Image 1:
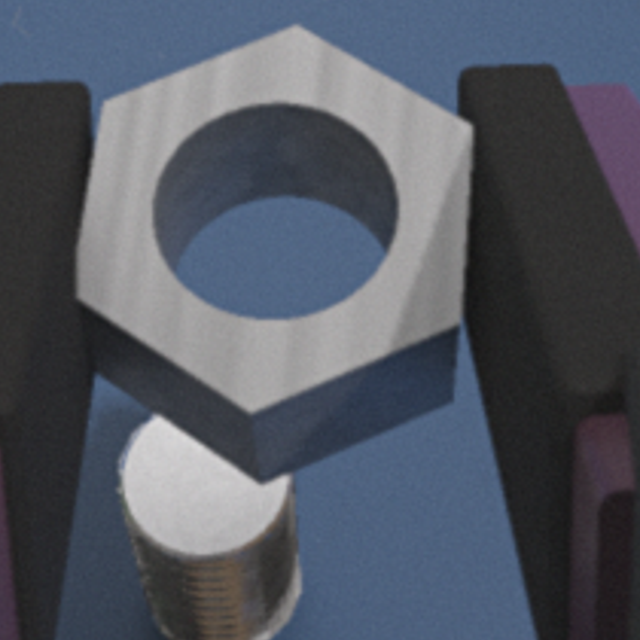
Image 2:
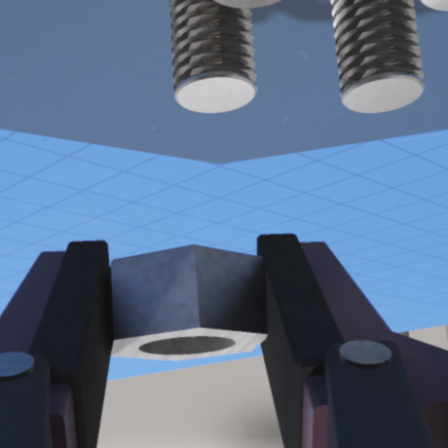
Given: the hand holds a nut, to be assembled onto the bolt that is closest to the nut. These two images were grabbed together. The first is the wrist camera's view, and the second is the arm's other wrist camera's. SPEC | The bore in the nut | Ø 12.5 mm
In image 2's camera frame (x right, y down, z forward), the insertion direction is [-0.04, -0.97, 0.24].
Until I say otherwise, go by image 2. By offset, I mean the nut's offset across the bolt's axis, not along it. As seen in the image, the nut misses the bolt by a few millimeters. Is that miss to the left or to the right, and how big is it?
To the left, 6 mm
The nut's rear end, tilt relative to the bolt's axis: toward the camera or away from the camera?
Toward
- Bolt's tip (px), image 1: (205, 475)
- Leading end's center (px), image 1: (283, 296)
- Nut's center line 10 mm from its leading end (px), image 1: (275, 209)
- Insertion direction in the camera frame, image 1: [0.05, 0.54, 0.84]
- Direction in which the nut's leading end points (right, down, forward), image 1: [0.06, 0.50, 0.86]
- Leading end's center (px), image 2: (182, 269)
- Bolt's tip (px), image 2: (215, 96)
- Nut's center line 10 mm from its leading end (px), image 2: (187, 344)
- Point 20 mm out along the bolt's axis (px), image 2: (224, 233)
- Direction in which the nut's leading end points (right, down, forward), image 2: [-0.06, -0.96, 0.28]
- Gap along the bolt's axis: 25 mm
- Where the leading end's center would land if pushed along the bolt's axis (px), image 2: (173, 97)
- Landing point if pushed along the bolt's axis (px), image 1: (294, 476)
